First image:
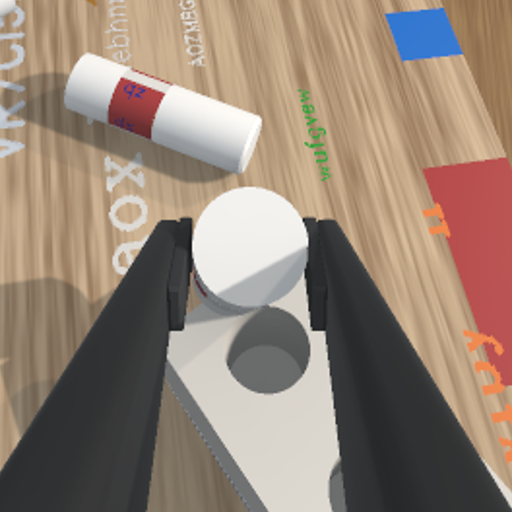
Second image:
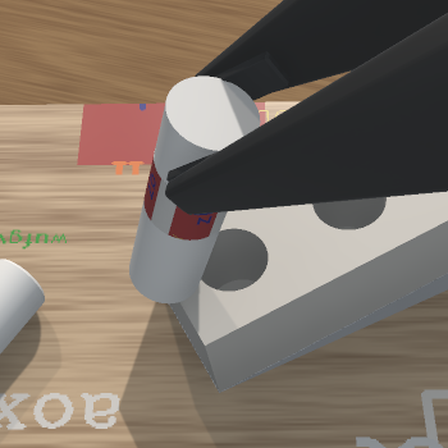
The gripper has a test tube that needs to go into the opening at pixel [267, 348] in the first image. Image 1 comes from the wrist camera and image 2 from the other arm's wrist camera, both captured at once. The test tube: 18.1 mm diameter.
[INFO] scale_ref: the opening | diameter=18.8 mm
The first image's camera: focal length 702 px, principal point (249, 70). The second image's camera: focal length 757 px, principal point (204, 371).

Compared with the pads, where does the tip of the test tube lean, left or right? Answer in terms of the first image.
left
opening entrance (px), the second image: (231, 259)
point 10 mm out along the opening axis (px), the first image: (267, 331)
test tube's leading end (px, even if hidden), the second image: (164, 274)
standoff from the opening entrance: 3 mm
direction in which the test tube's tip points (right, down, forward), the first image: [-0.07, 0.35, 0.93]
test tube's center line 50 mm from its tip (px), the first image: (247, 249)
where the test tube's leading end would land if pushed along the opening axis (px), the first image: (232, 280)
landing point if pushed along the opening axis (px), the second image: (166, 280)
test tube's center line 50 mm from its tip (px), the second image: (206, 135)
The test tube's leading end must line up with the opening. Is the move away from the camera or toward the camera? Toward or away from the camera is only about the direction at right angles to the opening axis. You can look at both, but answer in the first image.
toward
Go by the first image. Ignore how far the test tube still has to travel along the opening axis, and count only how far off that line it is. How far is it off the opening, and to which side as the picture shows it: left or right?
8 mm to the left
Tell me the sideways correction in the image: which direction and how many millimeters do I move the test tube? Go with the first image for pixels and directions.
Right, 8 mm
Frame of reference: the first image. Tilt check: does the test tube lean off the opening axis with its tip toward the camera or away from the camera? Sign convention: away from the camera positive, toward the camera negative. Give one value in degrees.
20
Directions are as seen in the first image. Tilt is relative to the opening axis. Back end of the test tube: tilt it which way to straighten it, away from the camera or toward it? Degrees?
Away from the camera, 20°
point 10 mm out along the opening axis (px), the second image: (226, 236)
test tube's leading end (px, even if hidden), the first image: (232, 274)
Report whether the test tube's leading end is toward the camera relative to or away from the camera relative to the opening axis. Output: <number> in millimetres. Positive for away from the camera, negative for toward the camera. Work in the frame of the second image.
-1
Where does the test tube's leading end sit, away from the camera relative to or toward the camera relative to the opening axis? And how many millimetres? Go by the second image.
toward, 1 mm
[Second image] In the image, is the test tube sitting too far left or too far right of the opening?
Left
